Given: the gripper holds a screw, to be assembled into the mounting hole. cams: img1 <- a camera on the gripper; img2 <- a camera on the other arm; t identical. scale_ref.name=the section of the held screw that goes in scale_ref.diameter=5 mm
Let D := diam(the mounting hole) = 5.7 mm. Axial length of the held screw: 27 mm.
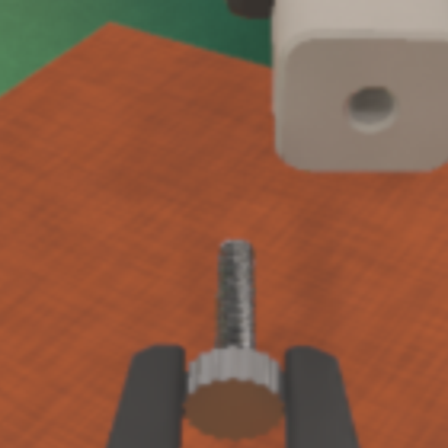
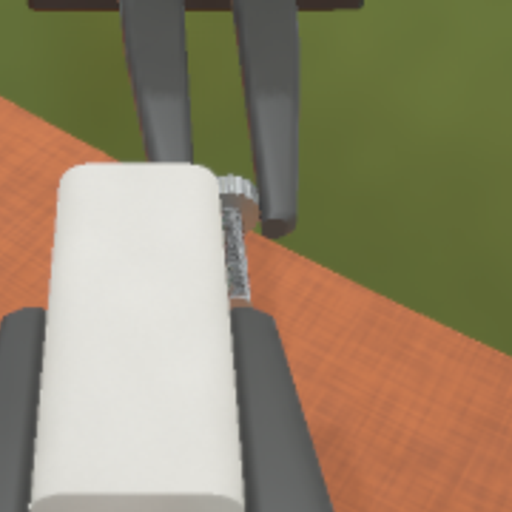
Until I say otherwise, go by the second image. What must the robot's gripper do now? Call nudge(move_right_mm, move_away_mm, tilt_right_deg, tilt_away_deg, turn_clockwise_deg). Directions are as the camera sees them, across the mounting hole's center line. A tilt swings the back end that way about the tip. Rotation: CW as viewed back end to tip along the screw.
nudge(-14.8, -23.8, 0, 0, 0)
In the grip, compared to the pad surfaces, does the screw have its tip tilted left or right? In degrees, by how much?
0 degrees
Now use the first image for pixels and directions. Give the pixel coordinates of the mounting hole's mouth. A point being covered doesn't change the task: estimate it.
(371, 109)
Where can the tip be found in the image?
(236, 251)
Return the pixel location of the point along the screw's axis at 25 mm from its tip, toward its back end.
(234, 394)
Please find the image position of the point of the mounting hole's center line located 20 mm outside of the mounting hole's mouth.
(385, 216)
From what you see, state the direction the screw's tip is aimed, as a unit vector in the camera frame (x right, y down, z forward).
[0.00, -0.46, 0.89]
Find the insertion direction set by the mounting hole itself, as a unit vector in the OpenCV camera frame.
[0.00, -0.46, 0.89]
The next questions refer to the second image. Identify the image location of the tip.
(237, 306)
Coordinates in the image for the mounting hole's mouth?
(139, 216)
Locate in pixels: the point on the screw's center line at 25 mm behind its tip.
(227, 207)
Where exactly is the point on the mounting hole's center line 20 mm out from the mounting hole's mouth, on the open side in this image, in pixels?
(139, 135)
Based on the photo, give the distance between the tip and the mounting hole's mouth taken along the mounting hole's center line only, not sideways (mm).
1.6 mm
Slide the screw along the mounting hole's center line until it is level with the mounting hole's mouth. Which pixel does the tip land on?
(237, 313)
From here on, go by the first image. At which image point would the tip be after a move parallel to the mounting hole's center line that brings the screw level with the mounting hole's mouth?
(236, 243)
